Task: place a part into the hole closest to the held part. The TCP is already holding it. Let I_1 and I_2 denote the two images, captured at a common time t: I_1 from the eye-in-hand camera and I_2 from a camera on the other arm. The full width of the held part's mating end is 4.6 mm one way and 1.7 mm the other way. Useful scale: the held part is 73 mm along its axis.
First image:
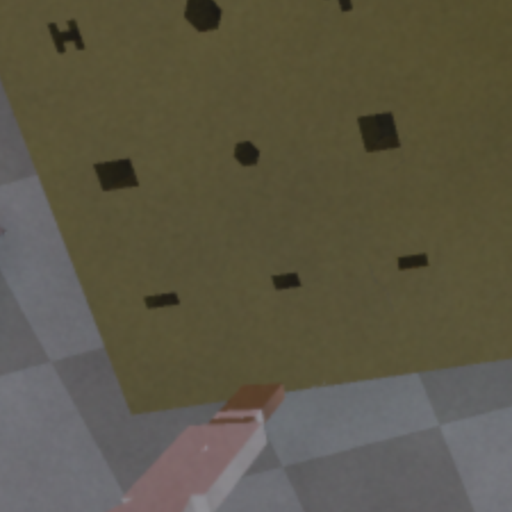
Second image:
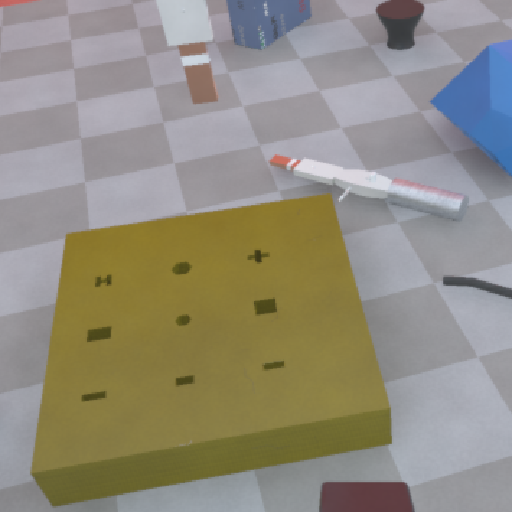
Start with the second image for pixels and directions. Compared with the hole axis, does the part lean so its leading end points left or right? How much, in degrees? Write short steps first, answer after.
Leading end at (206, 101)
10 mm back along its center line: (192, 47)
If it were straight, that would be at (194, 47)
The difference has a component of 1.3 px left
At about 5.74 px/mm, that's 1.3 / 5.74 = 0.2 mm
Its tail end leans asin(0.2 / 10) = 1° that way, so its leading end points right
So: 1 deg right

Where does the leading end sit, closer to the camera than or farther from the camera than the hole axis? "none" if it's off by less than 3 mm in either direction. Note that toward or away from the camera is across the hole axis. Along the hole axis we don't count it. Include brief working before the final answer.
The second image: leading end at (206, 101), hole at (273, 365)
The first image: leading end at (264, 390), hole at (412, 261)
Let g be the gap along the axis, d the offset away from the second image's camera, and s the offset to the right in the second image
s ≈ -2.2 mm
In the second image it looks 50.6 mm out along the axis: 0.69 g + 0.72 d + 0.01 s = 50.6
In the first image it looks 20.9 mm out along the axis: 0.37 g - 0.65 d - 0.66 s = 20.9
Solving: g = 65.6 mm, d = 7.4 mm
So: Farther
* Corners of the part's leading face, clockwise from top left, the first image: (242, 384), (283, 382), (286, 396), (245, 398)
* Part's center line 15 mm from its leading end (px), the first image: (214, 450)
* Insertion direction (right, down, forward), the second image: [0.05, 0.69, 0.73]
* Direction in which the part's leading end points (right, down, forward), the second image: [0.08, 0.70, 0.71]
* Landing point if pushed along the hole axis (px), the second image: (260, 346)
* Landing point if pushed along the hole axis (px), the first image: (386, 223)
